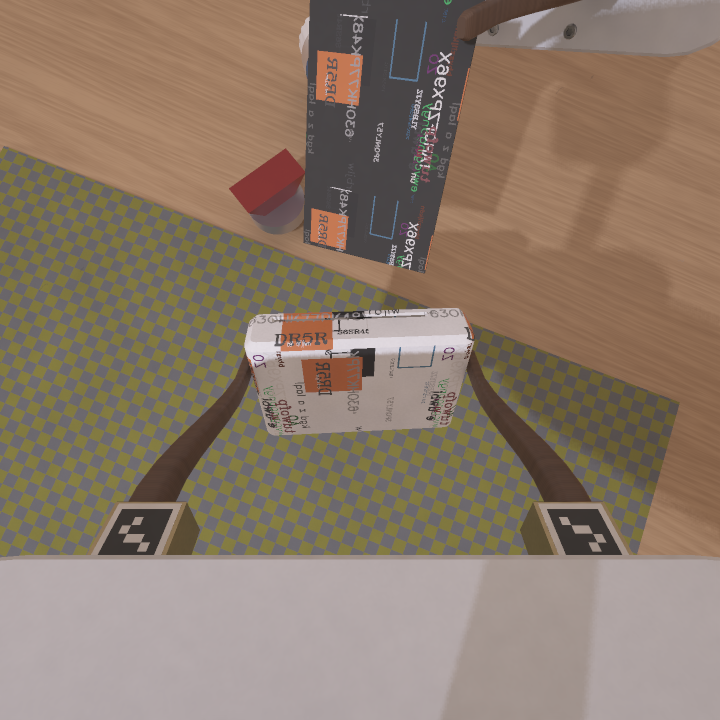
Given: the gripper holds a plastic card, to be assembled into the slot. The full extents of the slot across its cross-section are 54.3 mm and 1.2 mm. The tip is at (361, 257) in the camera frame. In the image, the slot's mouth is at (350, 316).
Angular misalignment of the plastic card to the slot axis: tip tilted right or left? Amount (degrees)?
5.9° left
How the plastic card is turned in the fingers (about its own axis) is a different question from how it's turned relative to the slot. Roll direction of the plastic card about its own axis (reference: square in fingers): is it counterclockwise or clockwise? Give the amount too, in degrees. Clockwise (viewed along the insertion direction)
18.1° counterclockwise
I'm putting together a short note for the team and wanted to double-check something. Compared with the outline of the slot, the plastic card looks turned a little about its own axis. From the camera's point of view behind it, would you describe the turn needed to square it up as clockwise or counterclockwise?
Counterclockwise
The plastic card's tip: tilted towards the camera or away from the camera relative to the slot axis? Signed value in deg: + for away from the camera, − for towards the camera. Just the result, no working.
-9.6
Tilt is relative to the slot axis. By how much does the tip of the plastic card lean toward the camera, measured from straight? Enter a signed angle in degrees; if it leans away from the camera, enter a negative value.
9.6°
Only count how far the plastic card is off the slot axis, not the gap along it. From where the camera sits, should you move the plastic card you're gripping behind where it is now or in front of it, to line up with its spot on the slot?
In front
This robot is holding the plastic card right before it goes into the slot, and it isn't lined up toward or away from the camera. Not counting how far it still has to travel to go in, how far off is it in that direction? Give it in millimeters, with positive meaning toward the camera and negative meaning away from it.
-33.4 mm
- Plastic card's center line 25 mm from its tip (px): (369, 193)
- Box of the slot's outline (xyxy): [277, 313, 422, 320]
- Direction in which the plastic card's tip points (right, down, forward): [-0.11, 0.81, 0.57]
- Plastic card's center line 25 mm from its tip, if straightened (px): (362, 196)
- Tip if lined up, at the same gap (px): (350, 306)
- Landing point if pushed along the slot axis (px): (361, 267)
